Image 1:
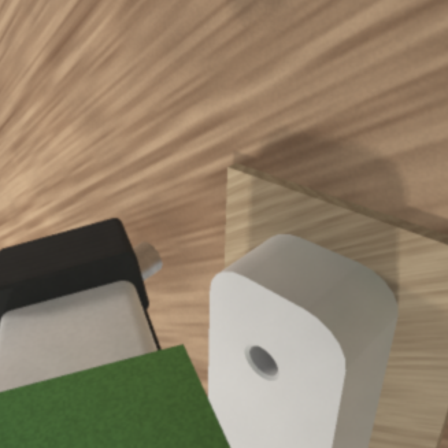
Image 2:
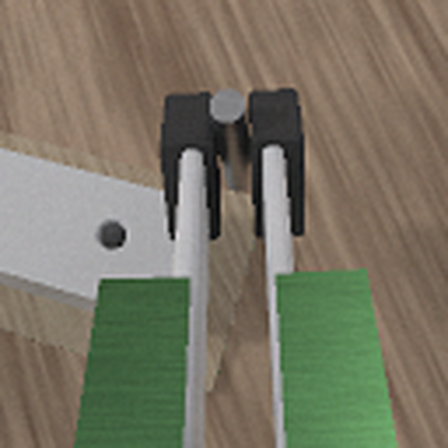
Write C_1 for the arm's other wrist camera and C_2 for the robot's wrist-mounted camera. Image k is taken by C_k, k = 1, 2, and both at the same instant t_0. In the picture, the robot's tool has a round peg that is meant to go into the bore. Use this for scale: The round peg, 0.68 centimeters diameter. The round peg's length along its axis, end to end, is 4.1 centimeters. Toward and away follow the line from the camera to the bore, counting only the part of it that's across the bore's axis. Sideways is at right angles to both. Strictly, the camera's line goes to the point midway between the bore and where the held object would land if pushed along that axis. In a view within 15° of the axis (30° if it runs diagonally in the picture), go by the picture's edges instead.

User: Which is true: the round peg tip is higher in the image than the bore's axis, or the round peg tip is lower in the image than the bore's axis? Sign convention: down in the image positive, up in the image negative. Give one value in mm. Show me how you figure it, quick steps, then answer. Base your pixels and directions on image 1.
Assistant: Tip at (149, 256), bore at (261, 362)
Gap along the axis ≈ 17.0 mm
Pushed straight in, it lands at (203, 224)
Its miss has a component of 145.6 px up in the image
Scale that way ≈ 4.83 px/mm
Offset = 145.6 / 4.83 = 30.1 mm
Answer: -30.1
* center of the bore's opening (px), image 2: (112, 234)
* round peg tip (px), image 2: (240, 178)
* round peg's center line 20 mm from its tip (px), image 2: (234, 147)
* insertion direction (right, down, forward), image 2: [0.04, 0.43, 0.90]
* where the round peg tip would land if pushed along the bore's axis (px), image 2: (242, 202)
